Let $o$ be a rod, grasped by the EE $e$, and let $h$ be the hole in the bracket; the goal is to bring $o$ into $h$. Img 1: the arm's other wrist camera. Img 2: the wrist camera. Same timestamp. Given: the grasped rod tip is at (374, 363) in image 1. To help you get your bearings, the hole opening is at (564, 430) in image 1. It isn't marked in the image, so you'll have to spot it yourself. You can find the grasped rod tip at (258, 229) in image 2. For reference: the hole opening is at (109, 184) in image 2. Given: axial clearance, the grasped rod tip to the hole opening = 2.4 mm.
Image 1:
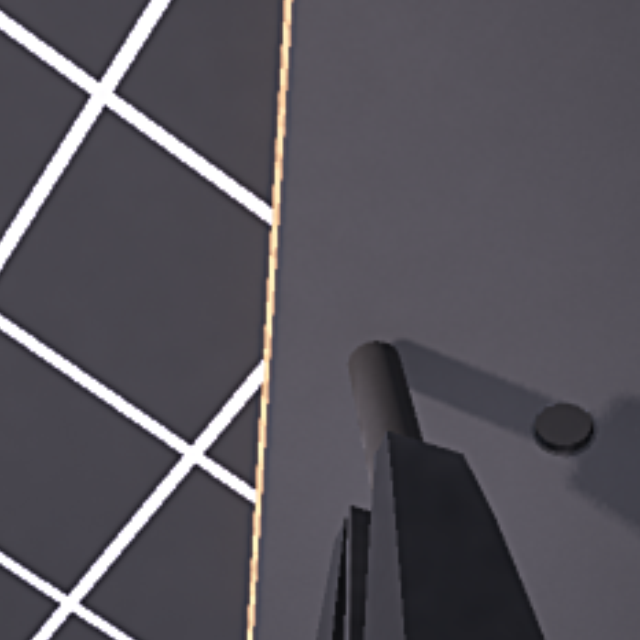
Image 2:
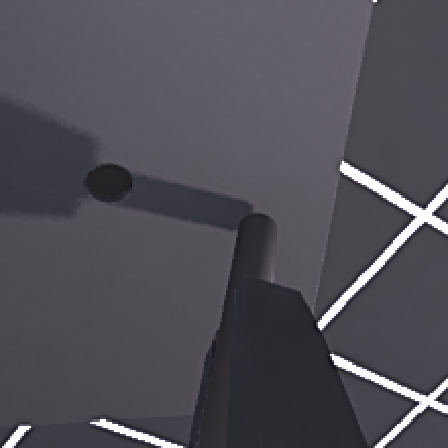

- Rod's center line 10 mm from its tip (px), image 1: (388, 425)
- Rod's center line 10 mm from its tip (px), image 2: (252, 271)
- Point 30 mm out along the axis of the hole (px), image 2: (101, 355)
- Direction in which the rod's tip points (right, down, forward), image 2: [0.13, -0.34, 0.93]
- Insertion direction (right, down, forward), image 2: [-0.13, -0.42, 0.90]
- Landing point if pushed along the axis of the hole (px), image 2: (255, 219)
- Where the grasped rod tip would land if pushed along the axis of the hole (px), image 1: (376, 351)
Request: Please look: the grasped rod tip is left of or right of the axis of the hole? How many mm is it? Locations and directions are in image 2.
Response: Right, 20.5 mm
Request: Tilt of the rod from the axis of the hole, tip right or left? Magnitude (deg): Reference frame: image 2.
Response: Right, 15°
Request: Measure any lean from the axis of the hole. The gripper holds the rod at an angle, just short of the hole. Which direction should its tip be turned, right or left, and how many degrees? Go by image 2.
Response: Left, 15 degrees
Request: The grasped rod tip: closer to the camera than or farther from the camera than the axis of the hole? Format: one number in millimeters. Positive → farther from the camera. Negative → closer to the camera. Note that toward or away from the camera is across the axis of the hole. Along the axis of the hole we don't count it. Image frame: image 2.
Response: +10.1
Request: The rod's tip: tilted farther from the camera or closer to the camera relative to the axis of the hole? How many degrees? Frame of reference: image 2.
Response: Farther, 7°
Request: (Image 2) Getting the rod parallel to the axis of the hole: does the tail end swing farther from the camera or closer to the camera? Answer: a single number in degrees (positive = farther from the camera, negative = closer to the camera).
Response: +7
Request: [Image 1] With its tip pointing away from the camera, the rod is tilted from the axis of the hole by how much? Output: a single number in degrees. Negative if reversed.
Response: -6
